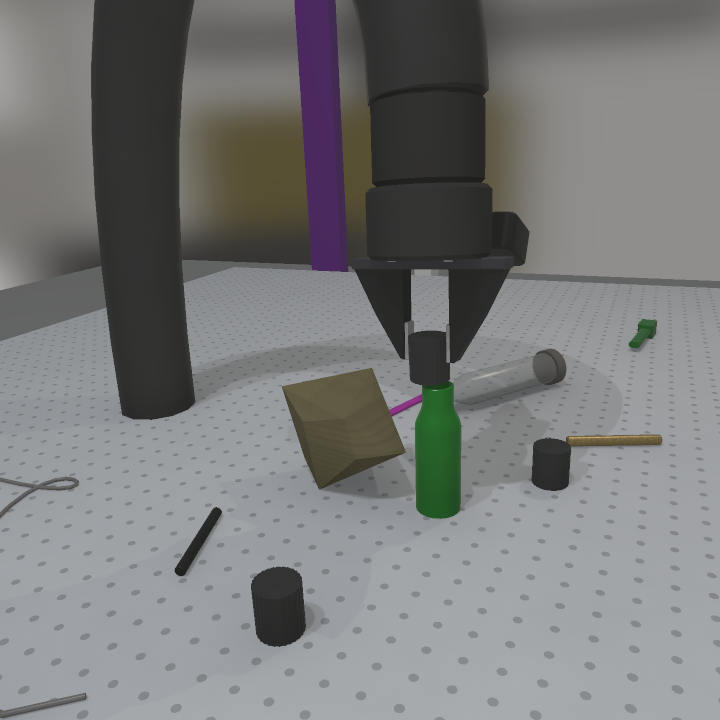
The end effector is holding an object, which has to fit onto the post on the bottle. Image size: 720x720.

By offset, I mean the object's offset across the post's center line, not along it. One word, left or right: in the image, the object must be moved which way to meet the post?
right
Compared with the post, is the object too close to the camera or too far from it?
Too far
